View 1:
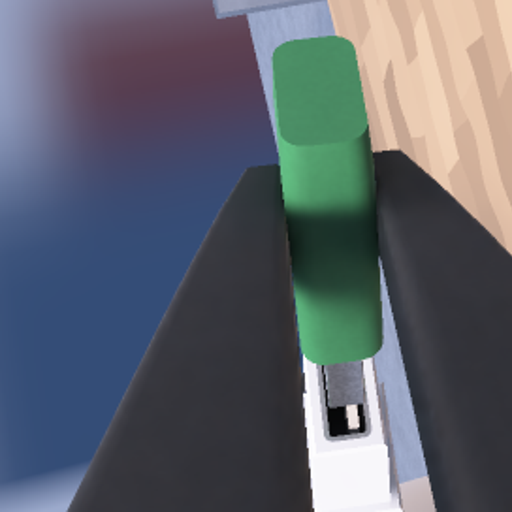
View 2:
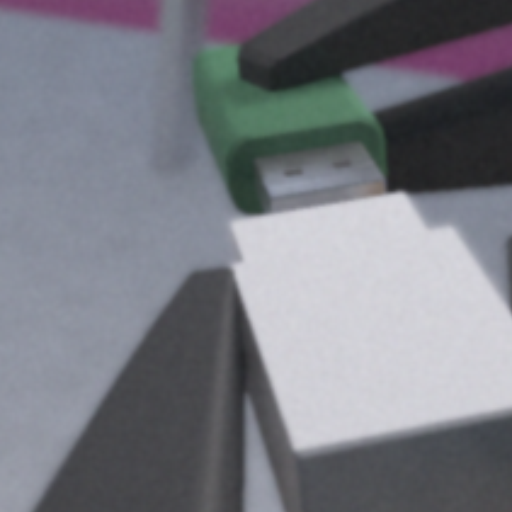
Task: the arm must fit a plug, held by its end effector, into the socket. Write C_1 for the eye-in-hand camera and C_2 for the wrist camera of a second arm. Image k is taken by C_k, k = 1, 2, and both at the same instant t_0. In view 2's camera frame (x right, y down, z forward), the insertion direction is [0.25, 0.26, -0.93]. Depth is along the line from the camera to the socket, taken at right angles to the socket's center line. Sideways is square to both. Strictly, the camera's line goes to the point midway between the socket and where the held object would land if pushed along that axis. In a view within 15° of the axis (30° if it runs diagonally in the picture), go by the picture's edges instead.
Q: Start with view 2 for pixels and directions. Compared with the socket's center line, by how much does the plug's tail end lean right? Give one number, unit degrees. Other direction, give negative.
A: -1
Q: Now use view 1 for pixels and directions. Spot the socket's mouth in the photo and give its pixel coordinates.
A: (343, 393)
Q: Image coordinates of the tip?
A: (342, 365)
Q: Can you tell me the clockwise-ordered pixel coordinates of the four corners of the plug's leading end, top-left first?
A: (319, 328), (354, 323), (366, 404), (329, 409)
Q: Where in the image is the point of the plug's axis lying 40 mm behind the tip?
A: (322, 136)
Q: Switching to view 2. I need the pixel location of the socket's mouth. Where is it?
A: (321, 250)
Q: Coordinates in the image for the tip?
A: (331, 208)
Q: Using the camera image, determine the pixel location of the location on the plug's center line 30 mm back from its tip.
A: (279, 116)
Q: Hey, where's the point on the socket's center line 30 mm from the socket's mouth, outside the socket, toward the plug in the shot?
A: (272, 147)
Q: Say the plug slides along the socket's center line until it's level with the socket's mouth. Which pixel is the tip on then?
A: (350, 246)
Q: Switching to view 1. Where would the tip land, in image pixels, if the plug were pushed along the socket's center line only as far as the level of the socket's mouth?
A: (346, 412)
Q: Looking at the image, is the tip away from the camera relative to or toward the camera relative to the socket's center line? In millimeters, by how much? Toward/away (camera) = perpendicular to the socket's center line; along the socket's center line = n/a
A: Toward, 2.9 mm
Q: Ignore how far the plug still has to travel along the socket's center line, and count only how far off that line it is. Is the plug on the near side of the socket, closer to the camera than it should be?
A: Yes
